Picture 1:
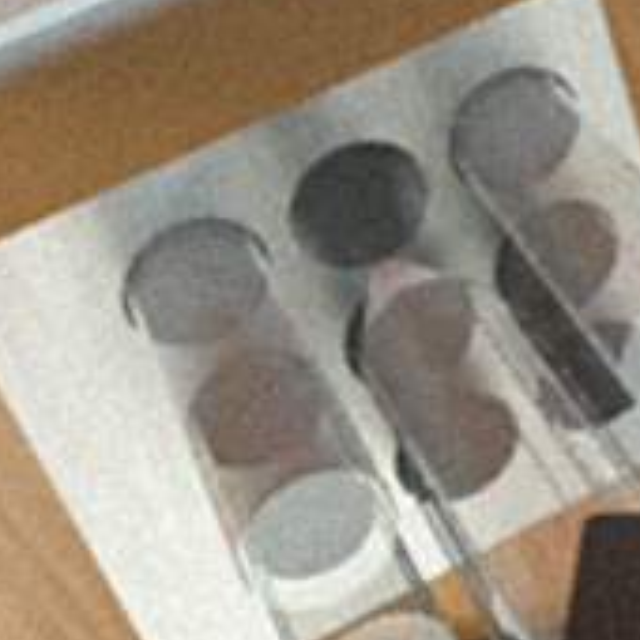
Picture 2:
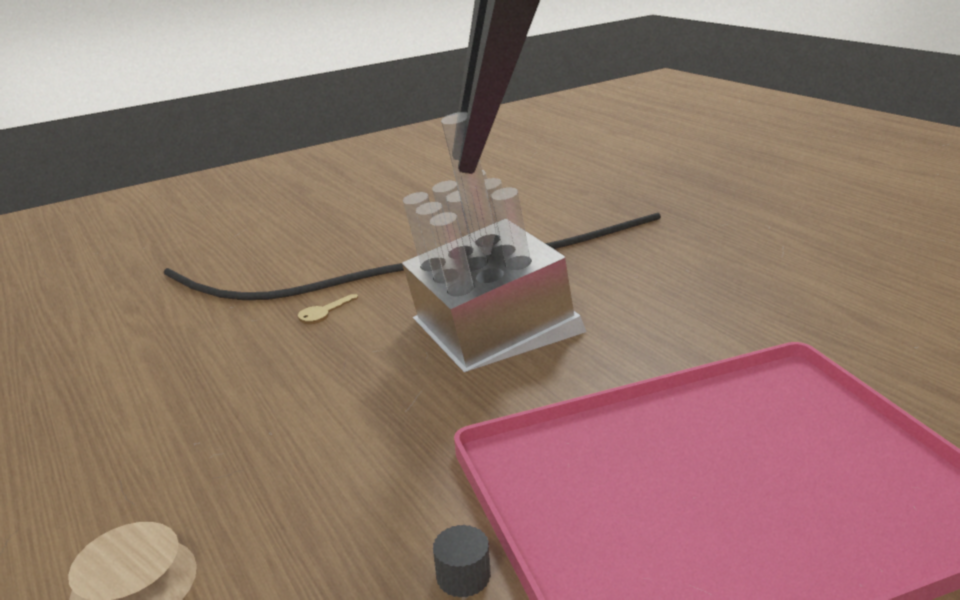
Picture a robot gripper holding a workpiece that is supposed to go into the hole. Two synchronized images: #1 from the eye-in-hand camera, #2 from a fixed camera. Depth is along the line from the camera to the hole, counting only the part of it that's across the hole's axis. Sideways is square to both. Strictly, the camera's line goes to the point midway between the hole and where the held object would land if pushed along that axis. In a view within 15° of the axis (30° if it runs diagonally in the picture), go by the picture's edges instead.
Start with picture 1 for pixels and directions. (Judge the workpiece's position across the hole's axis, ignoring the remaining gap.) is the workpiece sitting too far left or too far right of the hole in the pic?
too far left
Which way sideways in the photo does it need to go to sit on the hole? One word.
right
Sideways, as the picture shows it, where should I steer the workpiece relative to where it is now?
Further right
